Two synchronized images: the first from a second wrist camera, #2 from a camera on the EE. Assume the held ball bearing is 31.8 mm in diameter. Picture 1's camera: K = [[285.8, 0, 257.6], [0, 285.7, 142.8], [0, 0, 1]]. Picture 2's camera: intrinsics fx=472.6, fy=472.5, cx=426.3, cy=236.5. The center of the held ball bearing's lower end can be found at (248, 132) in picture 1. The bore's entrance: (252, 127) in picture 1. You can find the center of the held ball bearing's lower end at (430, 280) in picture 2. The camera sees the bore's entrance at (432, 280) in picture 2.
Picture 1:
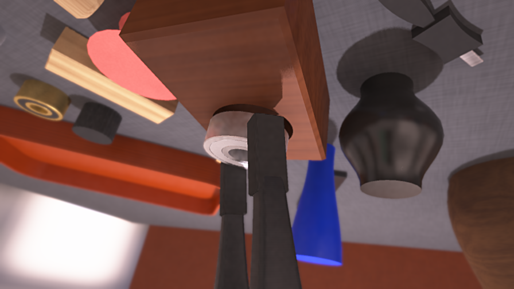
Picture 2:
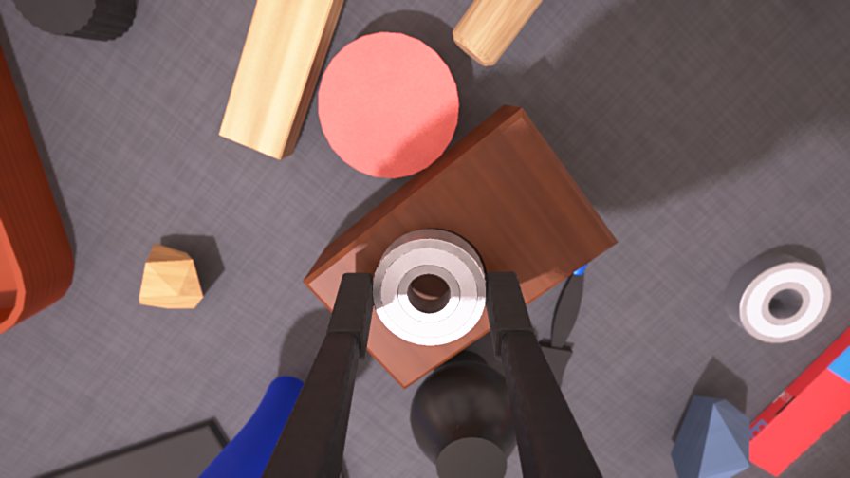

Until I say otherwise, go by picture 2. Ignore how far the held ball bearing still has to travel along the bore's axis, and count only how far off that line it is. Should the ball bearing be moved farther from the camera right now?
Yes
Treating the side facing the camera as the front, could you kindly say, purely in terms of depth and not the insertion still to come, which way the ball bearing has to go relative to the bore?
Toward the back
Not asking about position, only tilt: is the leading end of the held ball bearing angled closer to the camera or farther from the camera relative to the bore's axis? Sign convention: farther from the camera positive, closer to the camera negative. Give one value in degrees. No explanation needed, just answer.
0
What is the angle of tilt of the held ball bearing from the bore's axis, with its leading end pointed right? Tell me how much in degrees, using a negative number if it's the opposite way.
2
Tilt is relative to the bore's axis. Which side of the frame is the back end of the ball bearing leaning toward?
Left
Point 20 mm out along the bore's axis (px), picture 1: (242, 174)
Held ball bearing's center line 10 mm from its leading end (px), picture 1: (243, 155)
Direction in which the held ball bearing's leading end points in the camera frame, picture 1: [0.19, -0.90, 0.40]
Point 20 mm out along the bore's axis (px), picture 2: (432, 309)
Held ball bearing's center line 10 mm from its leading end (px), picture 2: (428, 294)
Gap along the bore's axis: 0.002 m
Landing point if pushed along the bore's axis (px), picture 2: (430, 277)
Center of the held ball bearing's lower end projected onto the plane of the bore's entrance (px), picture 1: (249, 127)
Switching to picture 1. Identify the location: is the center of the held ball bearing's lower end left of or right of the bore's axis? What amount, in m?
Left, 0.001 m
